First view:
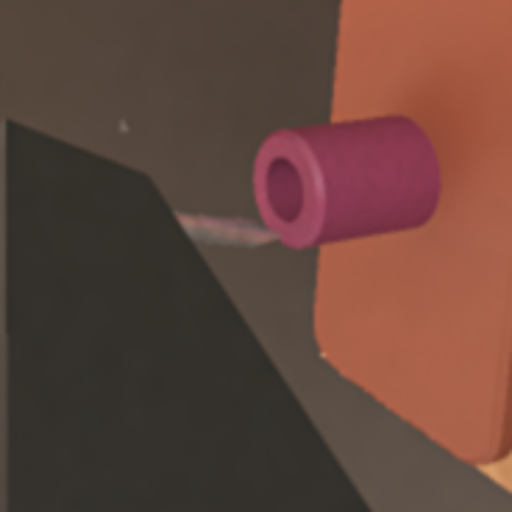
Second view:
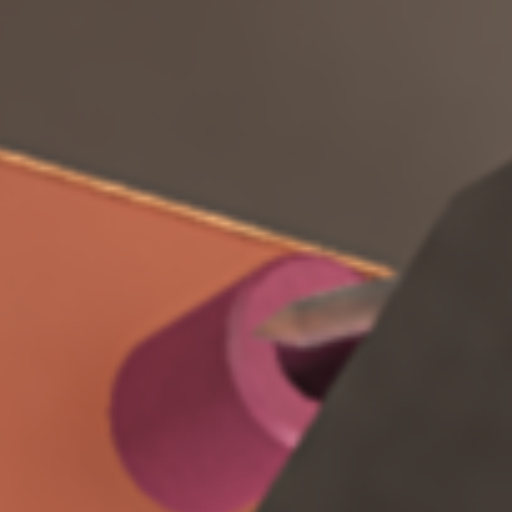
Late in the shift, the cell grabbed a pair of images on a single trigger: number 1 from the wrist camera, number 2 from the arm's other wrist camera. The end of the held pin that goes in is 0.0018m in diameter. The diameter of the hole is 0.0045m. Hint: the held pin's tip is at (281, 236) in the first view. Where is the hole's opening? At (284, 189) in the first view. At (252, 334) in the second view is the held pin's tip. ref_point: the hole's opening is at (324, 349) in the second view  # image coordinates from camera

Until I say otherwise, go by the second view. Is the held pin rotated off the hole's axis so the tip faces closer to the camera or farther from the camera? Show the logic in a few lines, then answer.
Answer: Tip at (252, 334)
10 mm back along its center line: (440, 287)
If it were straight, that would be at (389, 253)
The difference has a component of 33.5 px farther from the camera
At about 22.19 px/mm, that's 33.5 / 22.19 = 1.5 mm
Its rear end leans asin(1.5 / 10) = 9° that way, so its tip points closer to the camera
=> Closer
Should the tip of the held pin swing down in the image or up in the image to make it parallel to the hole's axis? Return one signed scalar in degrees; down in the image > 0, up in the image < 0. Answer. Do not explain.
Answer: 11
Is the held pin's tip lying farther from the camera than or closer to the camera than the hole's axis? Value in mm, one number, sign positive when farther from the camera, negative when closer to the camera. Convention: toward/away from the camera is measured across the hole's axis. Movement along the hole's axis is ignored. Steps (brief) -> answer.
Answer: The second view: tip at (252, 334), hole at (324, 349)
The first view: tip at (281, 236), hole at (284, 189)
Let g be the gap along the axis, d the offset away from the second view's camera, and s the offset downward in the second view
s ≈ -1.9 mm
In the second view it looks -2.1 mm out along the axis: 0.58 g + 0.82 d + 0.01 s = -2.1
In the first view it looks 0.8 mm out along the axis: 0.82 g + 0.15 d - 0.55 s = 0.8
Solving: g = 0.2 mm, d = -2.7 mm
=> -2.7
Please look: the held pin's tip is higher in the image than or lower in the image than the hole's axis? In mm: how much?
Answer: 1.9 mm higher
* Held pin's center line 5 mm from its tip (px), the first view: (225, 230)
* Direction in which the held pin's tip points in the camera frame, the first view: [0.82, 0.18, 0.54]
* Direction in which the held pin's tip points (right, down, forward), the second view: [-0.76, 0.30, 0.58]
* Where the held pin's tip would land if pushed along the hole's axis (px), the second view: (249, 335)
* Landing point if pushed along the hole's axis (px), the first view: (283, 236)
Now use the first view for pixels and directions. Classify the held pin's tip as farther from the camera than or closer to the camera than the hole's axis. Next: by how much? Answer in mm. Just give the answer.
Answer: 1.1 mm farther
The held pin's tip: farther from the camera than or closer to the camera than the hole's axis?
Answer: Farther
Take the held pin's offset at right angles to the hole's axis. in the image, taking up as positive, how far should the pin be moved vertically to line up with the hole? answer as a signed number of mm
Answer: +3.1 mm
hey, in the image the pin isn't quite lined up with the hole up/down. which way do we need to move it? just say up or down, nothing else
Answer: up
